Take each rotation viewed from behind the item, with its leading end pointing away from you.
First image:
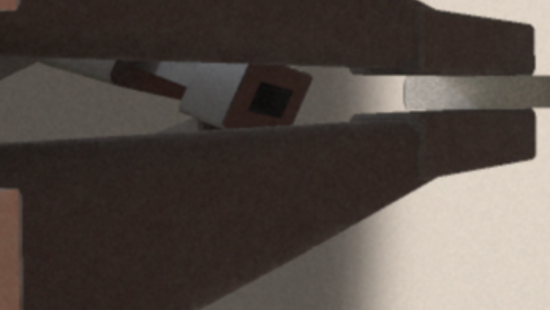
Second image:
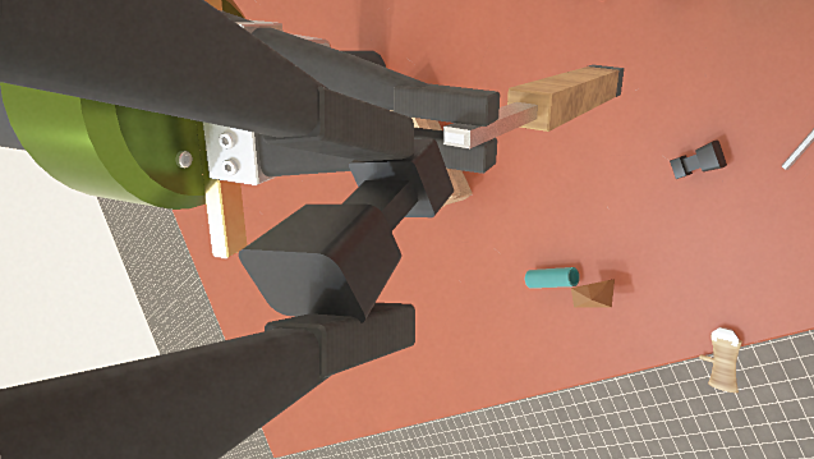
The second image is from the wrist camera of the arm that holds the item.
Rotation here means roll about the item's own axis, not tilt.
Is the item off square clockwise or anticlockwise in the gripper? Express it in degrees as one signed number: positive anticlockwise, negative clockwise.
-2
